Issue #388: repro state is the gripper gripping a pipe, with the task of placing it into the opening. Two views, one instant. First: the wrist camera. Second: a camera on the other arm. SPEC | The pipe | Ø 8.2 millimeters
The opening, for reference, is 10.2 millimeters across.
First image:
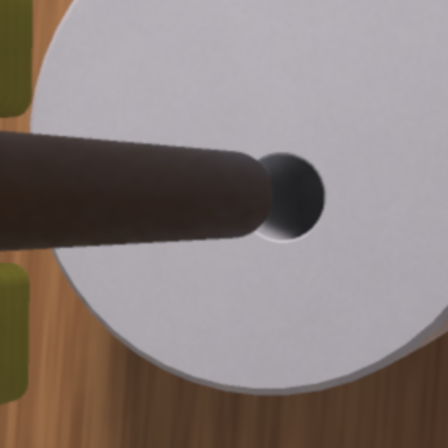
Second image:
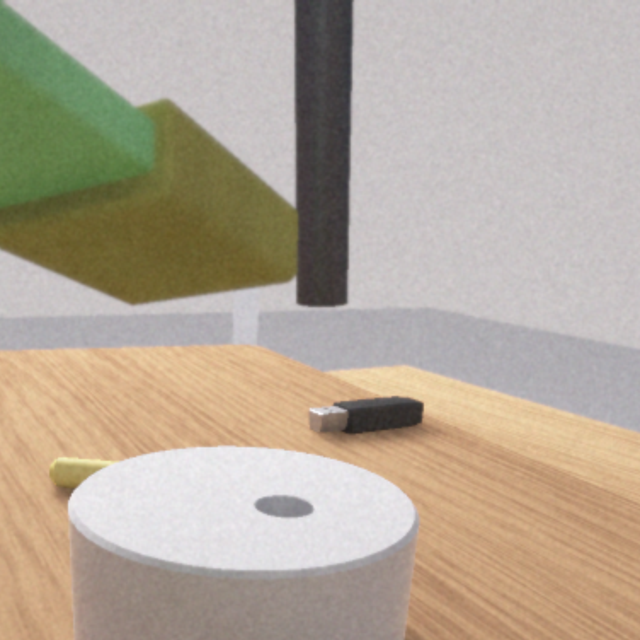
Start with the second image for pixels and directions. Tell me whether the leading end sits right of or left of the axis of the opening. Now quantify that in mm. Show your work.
Leading end at [321, 303], opening at [284, 506]
Gap along the axis ≈ 33.8 mm
Pushed straight in, it lands at [307, 501]
Its miss has a component of 22.1 px right
Scale that way ≈ 5.77 px/mm
Offset = 22.1 / 5.77 = 3.8 mm
So: right, 3.8 mm
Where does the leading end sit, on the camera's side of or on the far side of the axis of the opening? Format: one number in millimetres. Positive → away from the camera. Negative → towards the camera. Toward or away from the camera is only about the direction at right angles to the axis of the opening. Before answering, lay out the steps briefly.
The second image: leading end at [321, 303], opening at [284, 506]
The first image: leading end at [231, 194], opening at [281, 197]
Let g be the gap along the axis, d the offset away from the second image's camera, and s the offset to the right in the second image
s ≈ 3.8 mm
In the second image it looks 32.5 mm out along the axis: 0.93 g + 0.36 d - 0.01 s = 32.5
In the first image it looks -0.2 mm across the axis (down is positive): -0.83 d + 0.56 s = -0.2
Solving: g = 33.9 mm, d = 2.8 mm
So: +2.8
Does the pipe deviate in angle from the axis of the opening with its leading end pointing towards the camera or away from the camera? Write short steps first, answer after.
If it were straight, the pipe would be seen about 84° from end-on
It's seen about 81° from end-on
Its back end leans 84 - 81 = 3° towards the camera, so its leading end points away from the camera
So: away
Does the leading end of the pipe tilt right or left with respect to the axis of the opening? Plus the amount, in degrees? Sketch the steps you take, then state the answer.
Leading end at [321, 303]
30 mm back along its center line: [323, 89]
If it were straight, that would be at [337, 90]
The difference has a component of 14.5 px left
At about 6.92 px/mm, that's 14.5 / 6.92 = 2.1 mm
Its back end leans asin(2.1 / 30) = 4° that way, so its leading end points right
So: right, 4°
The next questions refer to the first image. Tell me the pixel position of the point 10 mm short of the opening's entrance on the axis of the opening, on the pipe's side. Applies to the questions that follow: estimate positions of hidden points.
[256, 197]
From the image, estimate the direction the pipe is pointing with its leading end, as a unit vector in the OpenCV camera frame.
[0.52, 0.04, 0.86]
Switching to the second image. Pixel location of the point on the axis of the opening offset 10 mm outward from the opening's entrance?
[288, 450]
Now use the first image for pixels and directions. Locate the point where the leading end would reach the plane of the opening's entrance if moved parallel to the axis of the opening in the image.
[321, 195]
